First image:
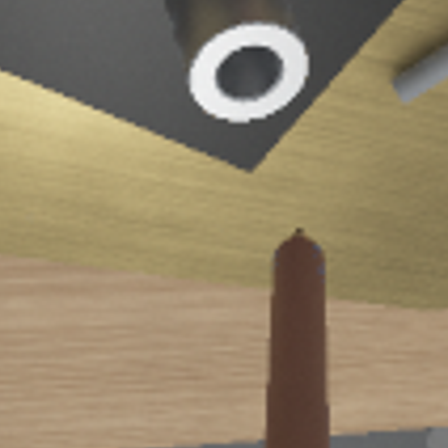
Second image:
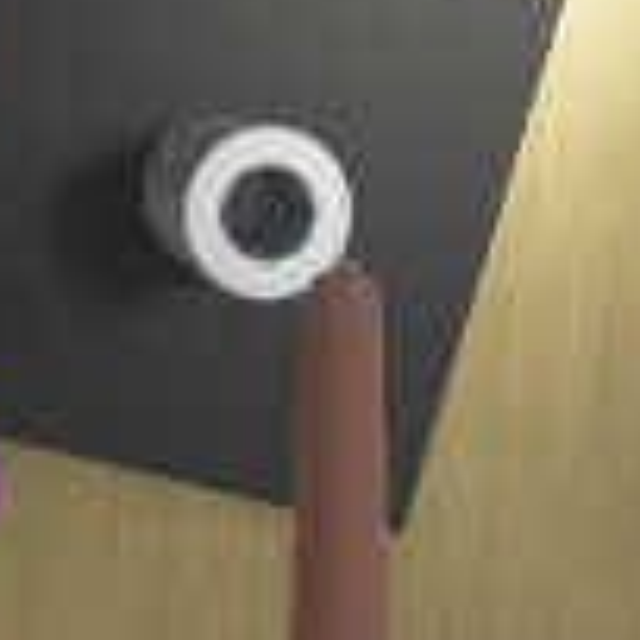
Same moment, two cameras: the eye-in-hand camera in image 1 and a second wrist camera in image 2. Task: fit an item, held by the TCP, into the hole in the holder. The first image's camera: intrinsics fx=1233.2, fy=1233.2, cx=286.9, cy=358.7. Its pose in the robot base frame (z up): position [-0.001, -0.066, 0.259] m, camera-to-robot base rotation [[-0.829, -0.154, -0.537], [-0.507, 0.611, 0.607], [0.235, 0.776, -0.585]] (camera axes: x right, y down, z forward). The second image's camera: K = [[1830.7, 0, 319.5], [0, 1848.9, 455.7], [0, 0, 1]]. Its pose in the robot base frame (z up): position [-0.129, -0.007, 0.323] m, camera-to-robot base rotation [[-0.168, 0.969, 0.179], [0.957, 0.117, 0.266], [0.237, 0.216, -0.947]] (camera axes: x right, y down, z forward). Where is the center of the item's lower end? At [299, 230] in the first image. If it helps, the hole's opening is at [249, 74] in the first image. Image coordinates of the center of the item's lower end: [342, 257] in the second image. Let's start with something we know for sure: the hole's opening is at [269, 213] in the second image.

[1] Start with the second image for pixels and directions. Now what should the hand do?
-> Tilt the item's tail end 14° to the right and 20° toward the top of the picture, pivoting on its leading end. Then guide it straight in.
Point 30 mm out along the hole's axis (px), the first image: [285, 181]
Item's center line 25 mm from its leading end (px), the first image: [298, 303]
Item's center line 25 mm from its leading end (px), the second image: [341, 366]
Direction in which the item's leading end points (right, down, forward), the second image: [0.01, -0.54, 0.84]
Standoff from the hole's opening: 42.9 mm
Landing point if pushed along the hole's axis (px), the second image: [265, 221]
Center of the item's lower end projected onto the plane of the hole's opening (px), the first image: [245, 71]
